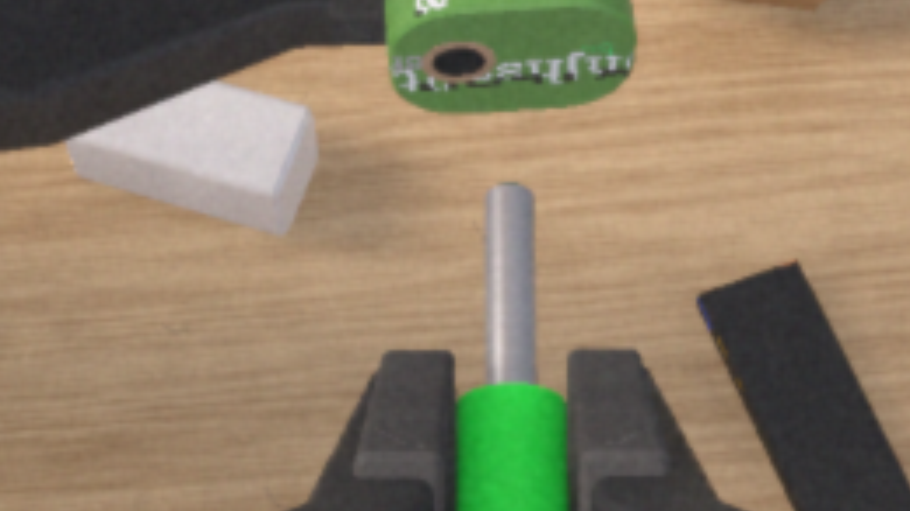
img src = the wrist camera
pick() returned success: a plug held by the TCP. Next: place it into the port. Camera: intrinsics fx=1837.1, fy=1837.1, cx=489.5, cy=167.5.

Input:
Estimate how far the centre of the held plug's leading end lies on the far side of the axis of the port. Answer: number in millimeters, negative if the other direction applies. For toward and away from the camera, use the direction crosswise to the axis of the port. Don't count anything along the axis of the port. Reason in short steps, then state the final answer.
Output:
Tip at [509, 190], port at [458, 62]
Gap along the axis ≈ 11.9 mm
Pushed straight in, it lands at [499, 63]
Its miss has a component of 4.4 px farther from the camera
Scale that way ≈ 6.61 px/mm
Offset = 4.4 / 6.61 = 0.7 mm
Answer: 0.7
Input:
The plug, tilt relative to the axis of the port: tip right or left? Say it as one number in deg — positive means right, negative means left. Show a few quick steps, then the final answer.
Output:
Tip at [509, 190]
20 mm back along its center line: [511, 429]
If it were straight, that would be at [529, 429]
The difference has a component of 17.6 px left
At about 13.64 px/mm, that's 17.6 / 13.64 = 1.3 mm
Its back end leans asin(1.3 / 20) = 4° that way, so its tip points right
Answer: 4
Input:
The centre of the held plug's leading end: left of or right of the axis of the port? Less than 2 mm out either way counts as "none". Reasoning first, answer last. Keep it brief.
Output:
Tip at [509, 190], port at [458, 62]
Gap along the axis ≈ 11.9 mm
Pushed straight in, it lands at [499, 63]
Its miss has a component of 40.3 px right
Scale that way ≈ 12.25 px/mm
Offset = 40.3 / 12.25 = 3.3 mm
Answer: right
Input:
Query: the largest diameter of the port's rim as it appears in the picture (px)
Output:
54 px
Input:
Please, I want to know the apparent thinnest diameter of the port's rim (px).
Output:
29 px
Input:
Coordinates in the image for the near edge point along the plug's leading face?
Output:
[509, 181]
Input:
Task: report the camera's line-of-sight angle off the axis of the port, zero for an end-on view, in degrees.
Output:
57°
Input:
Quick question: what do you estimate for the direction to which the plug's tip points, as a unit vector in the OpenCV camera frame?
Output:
[0.00, -0.87, 0.49]
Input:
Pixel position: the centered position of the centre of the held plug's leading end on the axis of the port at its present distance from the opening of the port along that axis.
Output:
[467, 189]
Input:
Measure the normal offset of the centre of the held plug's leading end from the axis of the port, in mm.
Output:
3.4 mm
